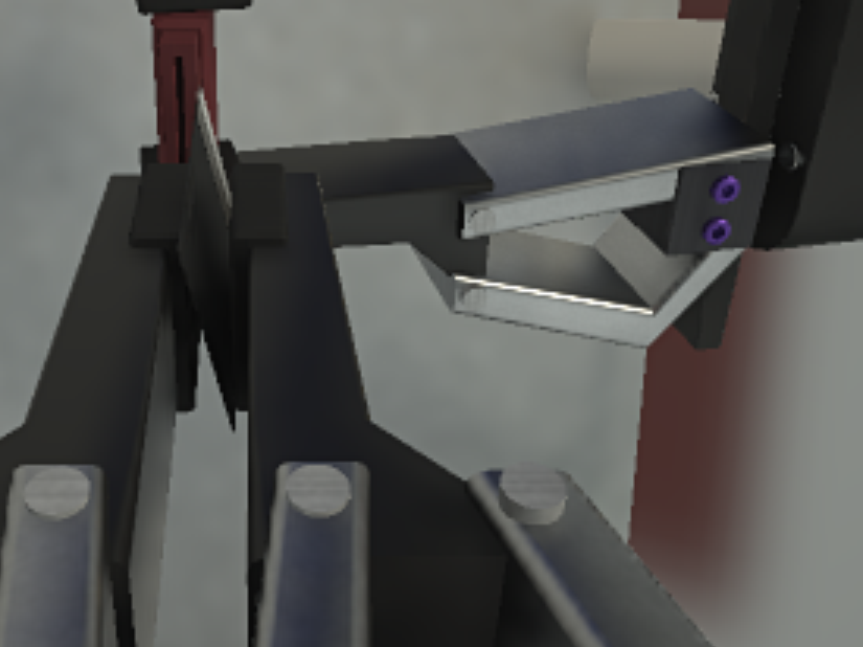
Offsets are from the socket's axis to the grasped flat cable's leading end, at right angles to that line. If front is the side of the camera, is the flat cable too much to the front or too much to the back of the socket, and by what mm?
Too much to the back, 2.1 mm.
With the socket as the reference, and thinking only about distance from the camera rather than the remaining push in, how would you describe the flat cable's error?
Further from the camera than the target
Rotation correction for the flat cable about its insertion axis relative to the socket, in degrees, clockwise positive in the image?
+12.5
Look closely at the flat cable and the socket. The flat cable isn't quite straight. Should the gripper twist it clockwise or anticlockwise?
clockwise
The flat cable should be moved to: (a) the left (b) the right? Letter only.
a
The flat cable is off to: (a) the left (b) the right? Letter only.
b
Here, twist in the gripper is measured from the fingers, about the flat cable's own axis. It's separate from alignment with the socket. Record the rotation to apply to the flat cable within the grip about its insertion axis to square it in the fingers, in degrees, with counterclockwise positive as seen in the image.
-12.5°
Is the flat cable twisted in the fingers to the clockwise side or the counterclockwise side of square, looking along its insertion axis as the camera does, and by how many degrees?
the counterclockwise side, 12.5 degrees
